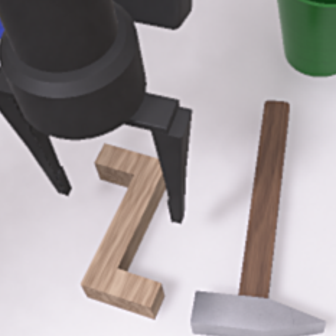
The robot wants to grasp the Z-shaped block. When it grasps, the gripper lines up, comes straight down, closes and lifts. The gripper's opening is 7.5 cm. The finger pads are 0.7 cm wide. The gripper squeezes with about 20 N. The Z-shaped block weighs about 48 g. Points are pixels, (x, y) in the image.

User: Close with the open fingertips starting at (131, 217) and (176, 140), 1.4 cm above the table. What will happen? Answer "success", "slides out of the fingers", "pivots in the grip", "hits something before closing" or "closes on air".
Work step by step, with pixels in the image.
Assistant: Way in: a finger hits the Z-shaped block at (132, 214).
Answer: hits something before closing
